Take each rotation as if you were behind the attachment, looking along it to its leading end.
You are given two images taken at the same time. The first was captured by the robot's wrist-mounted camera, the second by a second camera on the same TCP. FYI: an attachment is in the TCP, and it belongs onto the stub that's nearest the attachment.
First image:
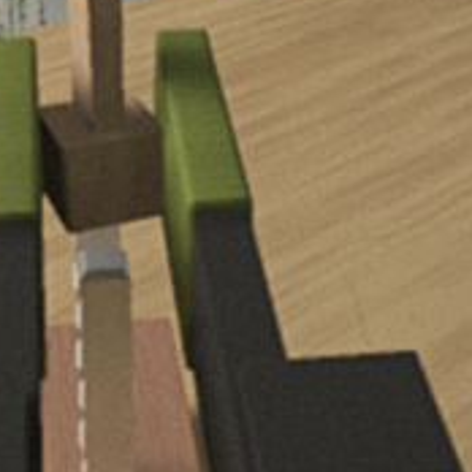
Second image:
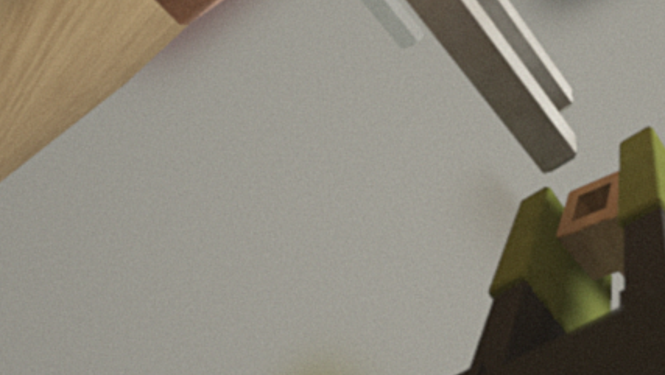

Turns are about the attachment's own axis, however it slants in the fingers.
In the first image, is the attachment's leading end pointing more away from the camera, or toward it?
away
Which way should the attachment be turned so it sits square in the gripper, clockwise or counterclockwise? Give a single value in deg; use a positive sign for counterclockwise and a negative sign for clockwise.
-14
